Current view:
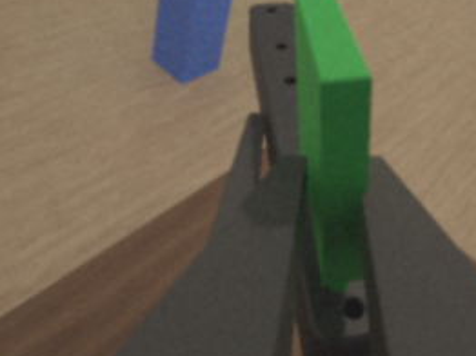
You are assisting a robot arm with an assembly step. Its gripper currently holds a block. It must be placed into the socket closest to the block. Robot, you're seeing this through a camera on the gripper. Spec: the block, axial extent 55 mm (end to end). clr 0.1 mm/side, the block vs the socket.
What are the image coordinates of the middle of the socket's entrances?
(336, 247)

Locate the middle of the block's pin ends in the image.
(327, 230)

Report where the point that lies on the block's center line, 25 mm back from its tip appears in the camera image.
(327, 147)

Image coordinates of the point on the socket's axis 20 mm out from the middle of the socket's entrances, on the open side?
(343, 187)

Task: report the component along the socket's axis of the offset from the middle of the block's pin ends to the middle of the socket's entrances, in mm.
1.3

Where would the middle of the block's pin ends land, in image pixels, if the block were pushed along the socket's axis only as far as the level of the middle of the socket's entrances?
(327, 233)

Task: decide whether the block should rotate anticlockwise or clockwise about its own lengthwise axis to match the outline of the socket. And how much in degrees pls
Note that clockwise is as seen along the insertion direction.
4° anticlockwise

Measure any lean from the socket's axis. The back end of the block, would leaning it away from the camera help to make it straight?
No

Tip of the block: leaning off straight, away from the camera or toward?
Toward

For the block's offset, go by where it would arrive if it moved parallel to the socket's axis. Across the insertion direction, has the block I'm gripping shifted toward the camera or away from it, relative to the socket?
It has shifted away from the camera.

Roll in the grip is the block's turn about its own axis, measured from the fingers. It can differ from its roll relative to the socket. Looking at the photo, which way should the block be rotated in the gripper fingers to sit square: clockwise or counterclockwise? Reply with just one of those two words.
clockwise
